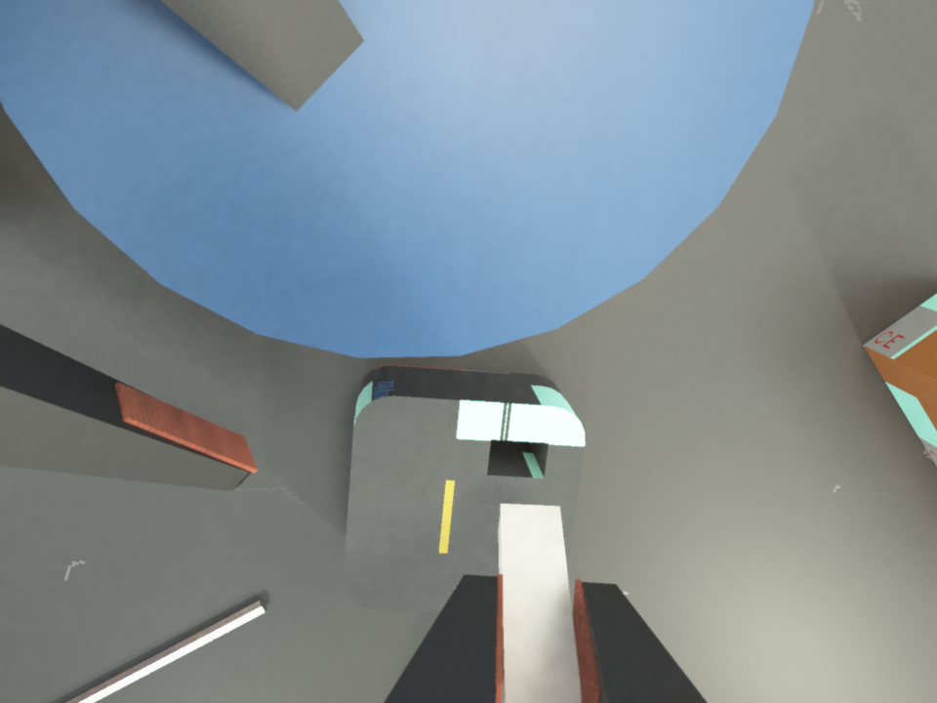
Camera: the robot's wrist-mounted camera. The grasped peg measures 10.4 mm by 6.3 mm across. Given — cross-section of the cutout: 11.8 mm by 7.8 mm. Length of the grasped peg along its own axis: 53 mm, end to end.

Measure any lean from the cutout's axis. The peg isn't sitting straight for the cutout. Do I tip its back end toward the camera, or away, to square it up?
Toward
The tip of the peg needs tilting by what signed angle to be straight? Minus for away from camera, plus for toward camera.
-13°
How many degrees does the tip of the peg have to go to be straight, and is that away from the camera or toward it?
13°, away from the camera
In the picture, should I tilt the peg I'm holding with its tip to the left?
Yes
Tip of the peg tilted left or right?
Right
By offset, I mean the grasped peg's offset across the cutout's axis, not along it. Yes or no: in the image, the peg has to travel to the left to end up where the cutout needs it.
No
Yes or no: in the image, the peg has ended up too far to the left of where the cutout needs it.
Yes
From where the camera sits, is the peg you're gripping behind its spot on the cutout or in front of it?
Behind
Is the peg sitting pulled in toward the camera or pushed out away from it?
Pushed out away from the camera, 1 mm.
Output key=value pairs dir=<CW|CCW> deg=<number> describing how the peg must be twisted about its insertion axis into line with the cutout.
dir=CW deg=4
